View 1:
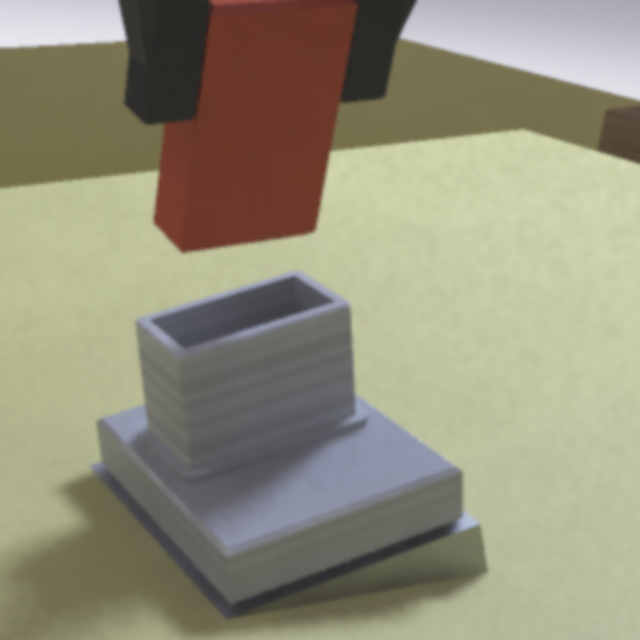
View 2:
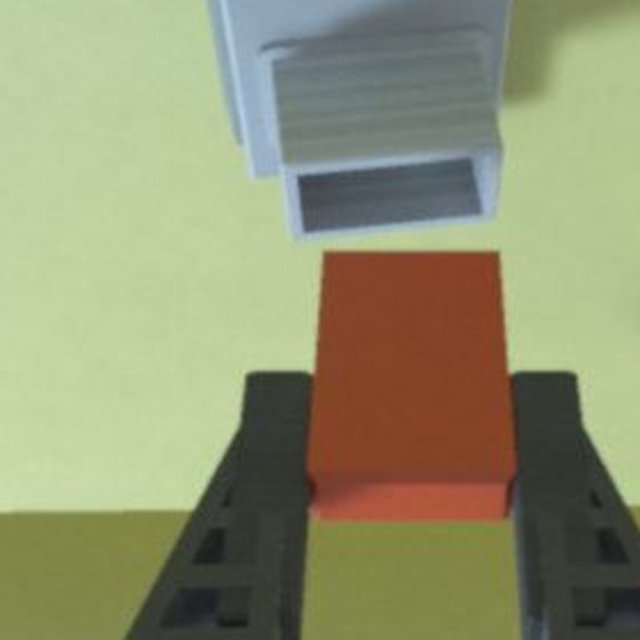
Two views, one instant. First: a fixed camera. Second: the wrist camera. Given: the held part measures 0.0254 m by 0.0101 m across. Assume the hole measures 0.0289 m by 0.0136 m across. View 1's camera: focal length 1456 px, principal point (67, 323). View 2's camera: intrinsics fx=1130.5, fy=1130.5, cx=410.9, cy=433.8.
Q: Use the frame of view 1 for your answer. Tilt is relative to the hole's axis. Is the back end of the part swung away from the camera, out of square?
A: No
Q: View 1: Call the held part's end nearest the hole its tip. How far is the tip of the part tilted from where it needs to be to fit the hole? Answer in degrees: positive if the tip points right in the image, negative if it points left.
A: -12°
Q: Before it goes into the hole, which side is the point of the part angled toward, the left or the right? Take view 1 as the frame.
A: It's angled toward the left.
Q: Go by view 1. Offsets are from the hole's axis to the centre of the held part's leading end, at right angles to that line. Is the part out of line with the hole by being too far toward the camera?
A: Yes
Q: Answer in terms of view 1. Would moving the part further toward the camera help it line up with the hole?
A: No
